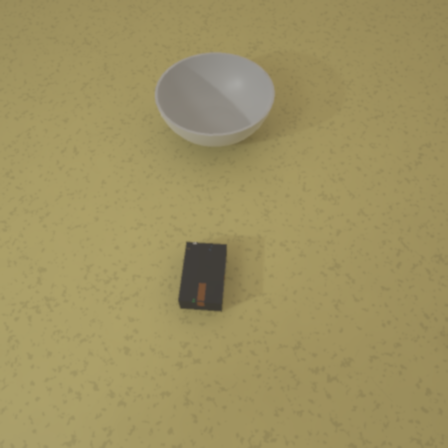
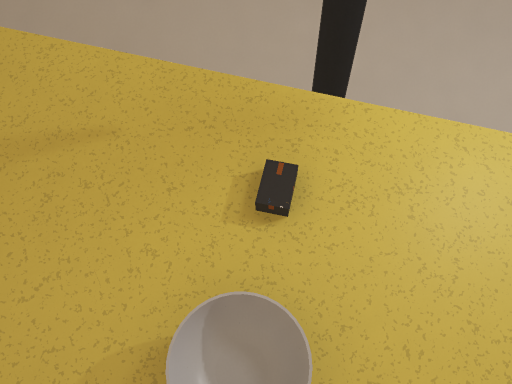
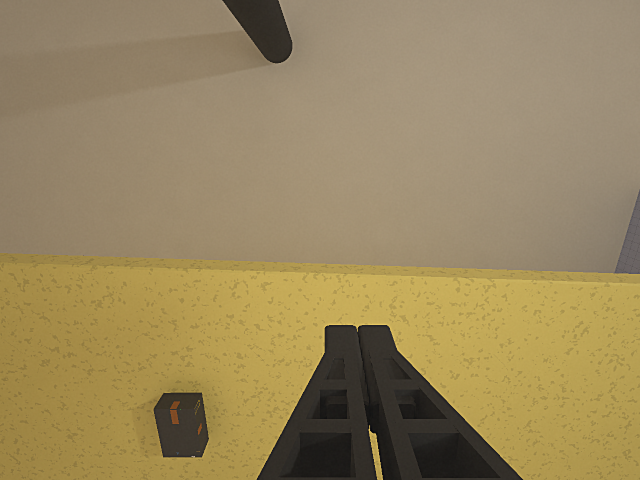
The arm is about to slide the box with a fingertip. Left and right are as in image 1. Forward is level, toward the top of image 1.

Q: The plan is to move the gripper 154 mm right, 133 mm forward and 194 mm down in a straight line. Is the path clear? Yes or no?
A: Yes
